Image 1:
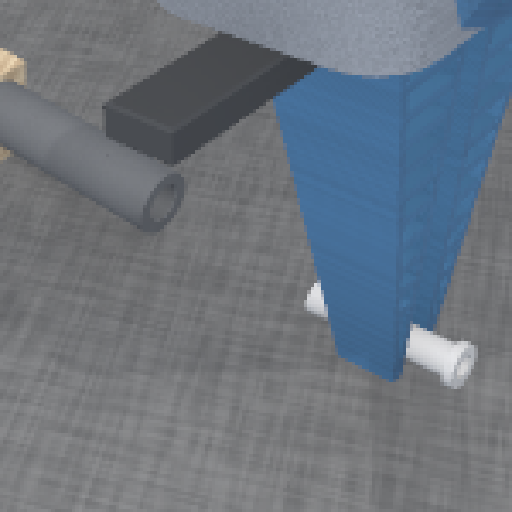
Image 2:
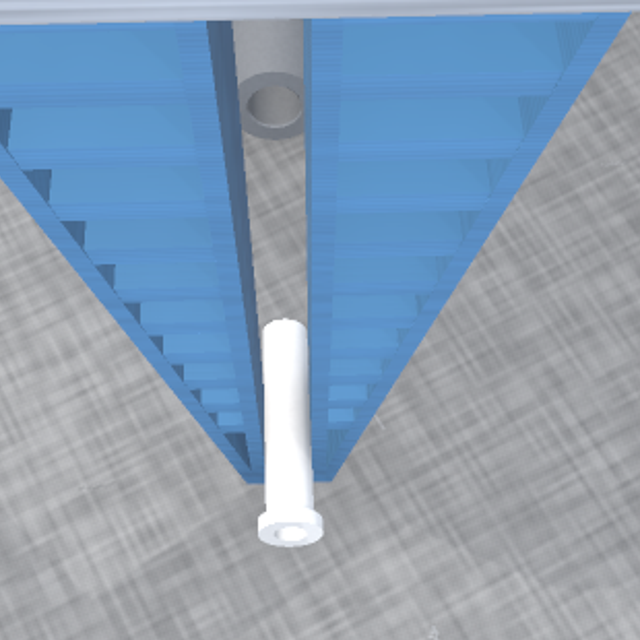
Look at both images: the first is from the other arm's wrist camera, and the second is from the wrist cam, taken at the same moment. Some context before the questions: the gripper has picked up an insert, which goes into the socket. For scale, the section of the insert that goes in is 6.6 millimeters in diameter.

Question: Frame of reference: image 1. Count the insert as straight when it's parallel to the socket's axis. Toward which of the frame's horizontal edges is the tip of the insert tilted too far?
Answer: Toward the bottom edge

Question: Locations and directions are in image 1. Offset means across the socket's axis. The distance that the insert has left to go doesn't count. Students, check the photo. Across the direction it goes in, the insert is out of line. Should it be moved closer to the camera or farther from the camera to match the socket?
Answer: Closer

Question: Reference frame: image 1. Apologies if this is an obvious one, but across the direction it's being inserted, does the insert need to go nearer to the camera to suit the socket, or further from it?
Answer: nearer

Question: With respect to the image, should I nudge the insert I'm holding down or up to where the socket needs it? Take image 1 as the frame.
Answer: up

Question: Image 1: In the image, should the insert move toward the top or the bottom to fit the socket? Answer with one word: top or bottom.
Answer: top

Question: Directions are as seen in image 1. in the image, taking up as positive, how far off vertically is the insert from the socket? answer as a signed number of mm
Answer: -1 mm

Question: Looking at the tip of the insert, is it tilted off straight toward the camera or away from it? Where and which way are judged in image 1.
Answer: Away
